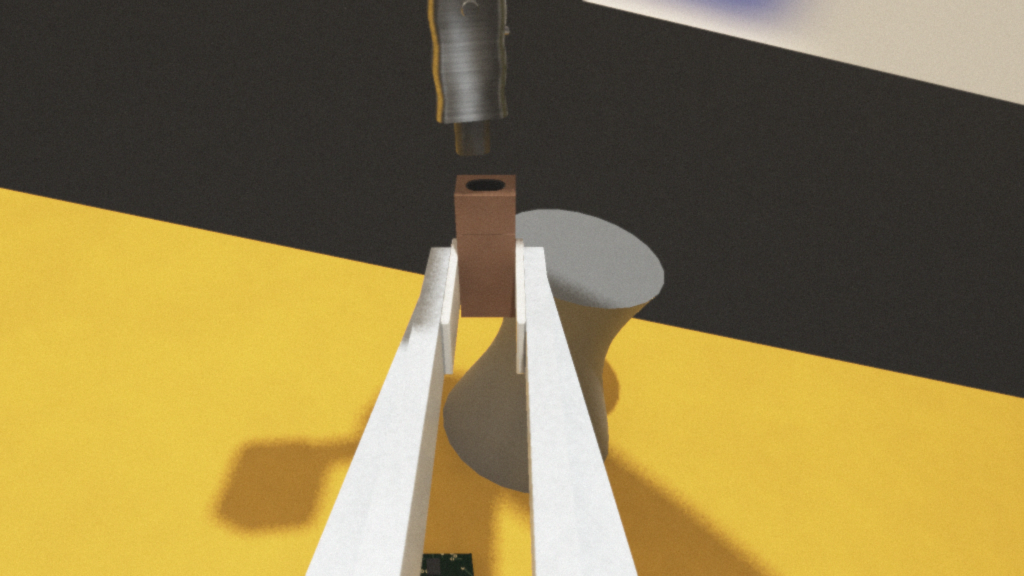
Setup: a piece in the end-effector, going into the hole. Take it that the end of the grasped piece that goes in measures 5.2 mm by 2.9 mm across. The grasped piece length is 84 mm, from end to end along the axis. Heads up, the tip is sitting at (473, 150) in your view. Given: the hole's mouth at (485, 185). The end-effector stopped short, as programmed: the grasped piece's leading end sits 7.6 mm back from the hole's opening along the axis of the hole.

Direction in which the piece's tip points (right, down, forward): [0.01, 0.76, 0.66]
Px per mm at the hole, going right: 6.3
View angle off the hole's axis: 63°
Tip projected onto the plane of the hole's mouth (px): (475, 196)
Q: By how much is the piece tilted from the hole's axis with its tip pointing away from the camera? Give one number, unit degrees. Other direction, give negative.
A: +5
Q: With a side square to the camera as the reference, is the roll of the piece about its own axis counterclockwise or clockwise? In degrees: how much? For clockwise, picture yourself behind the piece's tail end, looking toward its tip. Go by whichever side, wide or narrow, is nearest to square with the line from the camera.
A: Counterclockwise, 7°
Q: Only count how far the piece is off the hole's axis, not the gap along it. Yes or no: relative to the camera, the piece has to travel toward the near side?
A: No
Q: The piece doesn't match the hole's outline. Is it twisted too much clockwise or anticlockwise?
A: anticlockwise
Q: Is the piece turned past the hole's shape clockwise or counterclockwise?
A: counterclockwise
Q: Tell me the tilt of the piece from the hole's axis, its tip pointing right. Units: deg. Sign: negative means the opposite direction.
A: 0
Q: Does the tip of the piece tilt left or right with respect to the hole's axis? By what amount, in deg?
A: 0°
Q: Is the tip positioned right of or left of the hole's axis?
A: Left
